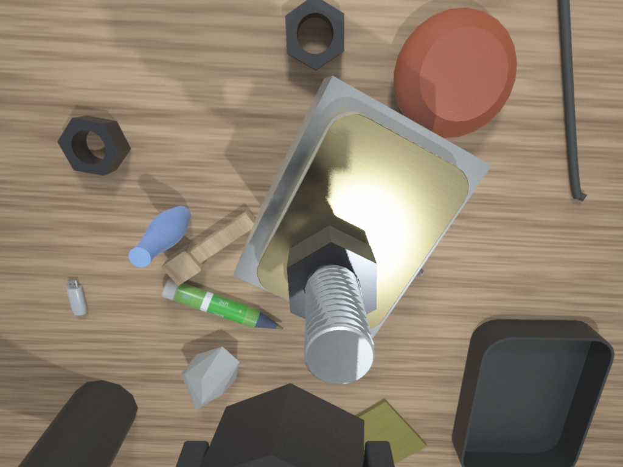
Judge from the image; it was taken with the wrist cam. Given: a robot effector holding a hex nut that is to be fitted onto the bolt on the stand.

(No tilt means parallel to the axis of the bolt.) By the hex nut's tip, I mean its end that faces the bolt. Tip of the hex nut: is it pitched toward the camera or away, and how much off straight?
Toward, 4°

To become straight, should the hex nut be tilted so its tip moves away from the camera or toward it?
It should be tilted so its tip moves away from the camera.

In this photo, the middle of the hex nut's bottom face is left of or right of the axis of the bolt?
Left

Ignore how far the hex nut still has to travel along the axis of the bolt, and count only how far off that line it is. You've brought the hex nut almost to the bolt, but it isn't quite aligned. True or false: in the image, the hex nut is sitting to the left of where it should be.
True

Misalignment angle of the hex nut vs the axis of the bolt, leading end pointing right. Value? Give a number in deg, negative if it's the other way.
9

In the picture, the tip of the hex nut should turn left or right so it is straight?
left

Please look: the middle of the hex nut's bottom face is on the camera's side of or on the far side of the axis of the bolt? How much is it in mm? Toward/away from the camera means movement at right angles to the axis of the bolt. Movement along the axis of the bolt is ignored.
Far side, 11 mm

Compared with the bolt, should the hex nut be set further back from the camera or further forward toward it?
Further forward

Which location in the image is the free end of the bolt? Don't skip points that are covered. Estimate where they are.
[339, 357]

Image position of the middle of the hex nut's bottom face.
[296, 439]

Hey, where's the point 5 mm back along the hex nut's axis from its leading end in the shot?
[292, 456]

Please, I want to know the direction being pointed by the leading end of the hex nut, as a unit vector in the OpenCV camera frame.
[0.15, -0.43, 0.89]

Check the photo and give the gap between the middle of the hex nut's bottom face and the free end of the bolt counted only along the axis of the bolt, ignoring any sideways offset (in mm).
22 mm

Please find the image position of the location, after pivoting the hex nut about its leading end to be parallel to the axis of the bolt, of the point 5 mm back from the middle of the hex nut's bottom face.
[295, 455]

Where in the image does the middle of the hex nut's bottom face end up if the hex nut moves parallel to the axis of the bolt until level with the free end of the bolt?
[298, 384]
